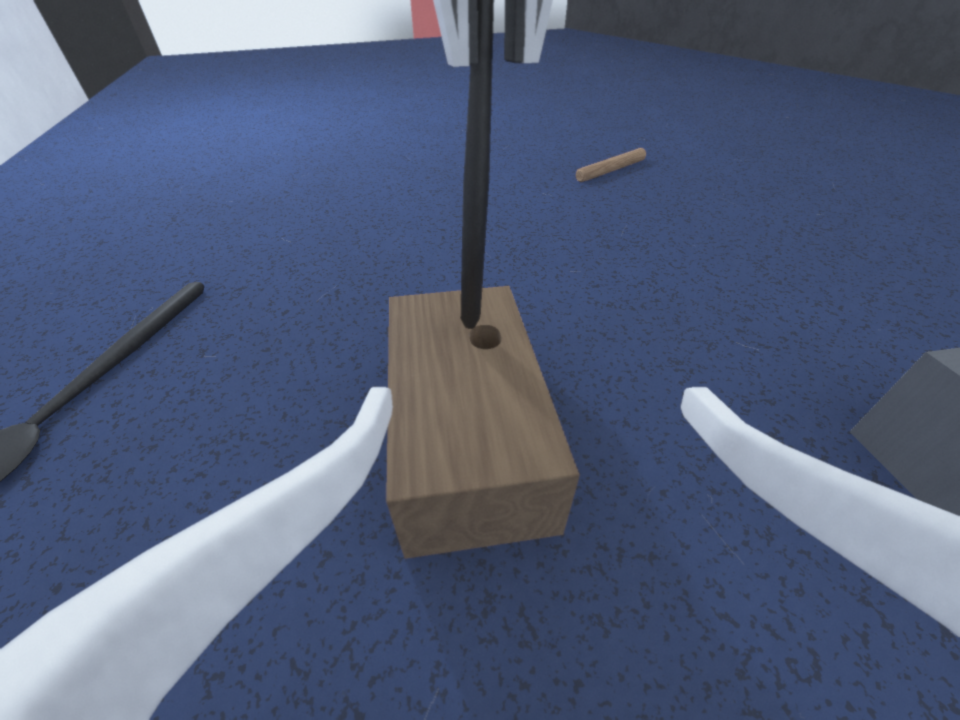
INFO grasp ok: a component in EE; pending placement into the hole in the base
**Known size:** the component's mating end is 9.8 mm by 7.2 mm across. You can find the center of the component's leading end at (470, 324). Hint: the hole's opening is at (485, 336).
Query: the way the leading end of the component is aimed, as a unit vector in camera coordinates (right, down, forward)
[-0.04, 0.72, 0.69]
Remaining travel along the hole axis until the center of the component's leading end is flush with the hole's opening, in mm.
4.2 mm
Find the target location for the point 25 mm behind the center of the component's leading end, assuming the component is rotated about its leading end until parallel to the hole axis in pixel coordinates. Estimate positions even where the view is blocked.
(468, 264)
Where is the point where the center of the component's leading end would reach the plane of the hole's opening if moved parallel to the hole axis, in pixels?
(470, 332)
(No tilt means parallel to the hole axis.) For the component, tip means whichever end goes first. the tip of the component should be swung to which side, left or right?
right
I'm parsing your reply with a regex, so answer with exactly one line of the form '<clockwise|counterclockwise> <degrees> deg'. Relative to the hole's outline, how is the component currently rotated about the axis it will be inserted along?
clockwise 17 deg
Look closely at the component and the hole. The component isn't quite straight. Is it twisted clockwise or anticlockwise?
clockwise
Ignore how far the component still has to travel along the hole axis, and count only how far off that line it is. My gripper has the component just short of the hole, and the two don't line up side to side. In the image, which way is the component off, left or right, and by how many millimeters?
Left, 5.5 mm
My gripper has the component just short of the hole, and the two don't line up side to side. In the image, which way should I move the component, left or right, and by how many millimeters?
Right, 5.5 mm
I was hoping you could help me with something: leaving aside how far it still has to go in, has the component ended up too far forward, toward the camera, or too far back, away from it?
back
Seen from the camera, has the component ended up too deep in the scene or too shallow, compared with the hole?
Too deep
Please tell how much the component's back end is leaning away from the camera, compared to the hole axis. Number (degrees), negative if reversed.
-1
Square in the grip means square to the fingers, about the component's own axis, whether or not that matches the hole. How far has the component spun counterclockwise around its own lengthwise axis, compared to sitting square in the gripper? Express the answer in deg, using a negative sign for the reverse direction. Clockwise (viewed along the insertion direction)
-18
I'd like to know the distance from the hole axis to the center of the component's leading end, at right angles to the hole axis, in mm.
6.0 mm
